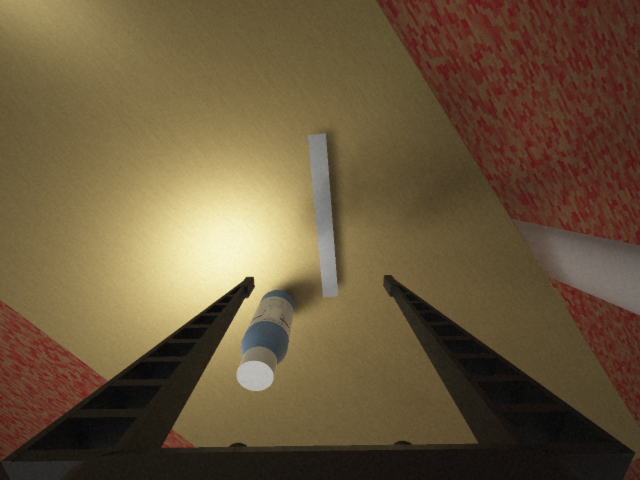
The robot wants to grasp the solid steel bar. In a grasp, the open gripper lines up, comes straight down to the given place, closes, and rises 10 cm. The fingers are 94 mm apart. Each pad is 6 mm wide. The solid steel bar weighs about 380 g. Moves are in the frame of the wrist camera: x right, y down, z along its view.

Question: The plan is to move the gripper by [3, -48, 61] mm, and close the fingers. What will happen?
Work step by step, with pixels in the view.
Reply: Open fingertips: [274, 222] and [369, 221]
Their height above the table: 16 mm
Way in: clear.
The fingers overlap it by 3 mm from their tips.
Width at the pads: 16 mm
Once gripped, the pads press on it head-on.
Weight: about 380 g
Center of mass: [324, 221], 0 mm horizontally from the middle of where it's gripped
The pads can hold that.
Answer: It's held firmly, and lifts cleanly.
